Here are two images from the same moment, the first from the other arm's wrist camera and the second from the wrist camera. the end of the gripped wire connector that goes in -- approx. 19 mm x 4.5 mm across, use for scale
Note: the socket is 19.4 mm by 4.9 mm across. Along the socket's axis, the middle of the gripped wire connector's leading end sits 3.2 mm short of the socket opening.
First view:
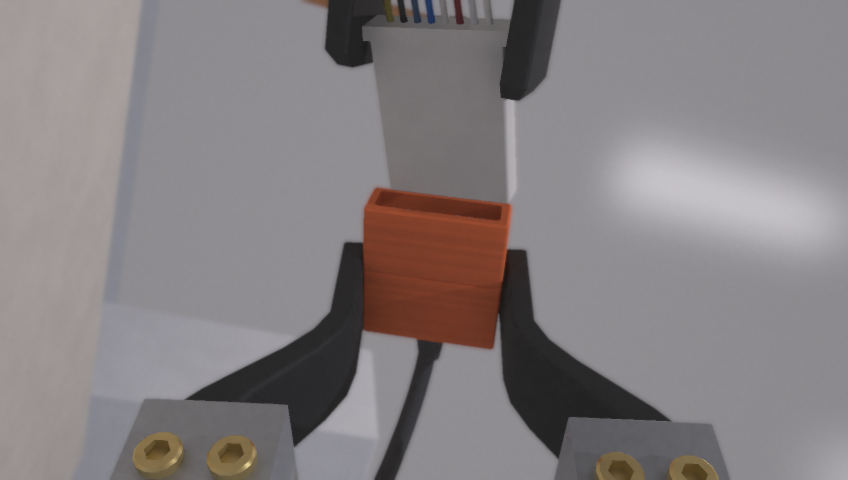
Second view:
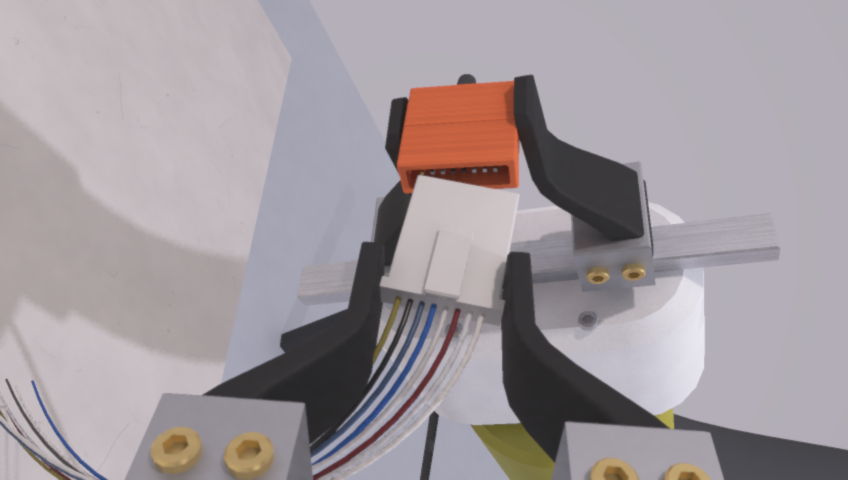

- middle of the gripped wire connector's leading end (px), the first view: (452, 190)
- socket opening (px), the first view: (439, 205)
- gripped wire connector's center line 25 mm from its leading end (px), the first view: (439, 26)
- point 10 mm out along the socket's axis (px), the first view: (442, 145)
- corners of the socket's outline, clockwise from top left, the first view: (381, 190), (502, 205), (500, 221), (374, 205)
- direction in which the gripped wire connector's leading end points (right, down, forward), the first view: [0.08, 0.83, 0.55]
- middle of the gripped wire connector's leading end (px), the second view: (467, 191)
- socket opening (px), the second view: (457, 177)
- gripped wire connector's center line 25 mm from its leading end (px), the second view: (440, 303)
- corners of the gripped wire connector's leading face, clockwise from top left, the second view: (418, 173), (520, 192), (516, 208), (417, 189)
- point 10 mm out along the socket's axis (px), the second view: (454, 215)
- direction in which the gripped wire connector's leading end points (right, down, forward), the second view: [0.21, -0.79, 0.58]
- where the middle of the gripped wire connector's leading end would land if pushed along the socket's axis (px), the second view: (468, 179)
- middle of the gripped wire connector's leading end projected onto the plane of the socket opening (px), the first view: (451, 208)
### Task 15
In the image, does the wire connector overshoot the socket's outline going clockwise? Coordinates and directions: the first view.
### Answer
Yes.
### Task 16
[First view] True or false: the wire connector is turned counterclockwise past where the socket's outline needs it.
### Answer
False
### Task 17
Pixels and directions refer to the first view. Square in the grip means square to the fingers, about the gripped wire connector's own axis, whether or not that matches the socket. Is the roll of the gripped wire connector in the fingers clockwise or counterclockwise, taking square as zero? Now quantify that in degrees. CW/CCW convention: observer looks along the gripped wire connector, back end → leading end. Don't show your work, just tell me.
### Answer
clockwise, 0.9°
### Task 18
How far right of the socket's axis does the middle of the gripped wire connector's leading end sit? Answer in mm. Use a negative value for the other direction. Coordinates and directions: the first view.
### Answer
1.9
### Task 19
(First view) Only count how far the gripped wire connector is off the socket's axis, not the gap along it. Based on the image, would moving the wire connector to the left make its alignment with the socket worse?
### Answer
No
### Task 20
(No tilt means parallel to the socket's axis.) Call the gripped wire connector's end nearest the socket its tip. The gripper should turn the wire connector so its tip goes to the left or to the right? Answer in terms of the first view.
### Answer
So the tip goes to the left.
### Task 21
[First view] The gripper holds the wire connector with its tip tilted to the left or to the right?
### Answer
The tip is tilted to the right.
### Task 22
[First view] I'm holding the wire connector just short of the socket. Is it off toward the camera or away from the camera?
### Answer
It's off toward the camera.
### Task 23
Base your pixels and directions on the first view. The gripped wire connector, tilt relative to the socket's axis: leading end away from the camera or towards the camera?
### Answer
away
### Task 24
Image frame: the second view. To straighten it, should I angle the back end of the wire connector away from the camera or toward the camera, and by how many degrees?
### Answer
Toward the camera, 4.9 degrees
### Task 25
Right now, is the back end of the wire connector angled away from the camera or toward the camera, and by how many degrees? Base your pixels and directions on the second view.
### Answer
Away from the camera, 4.9 degrees
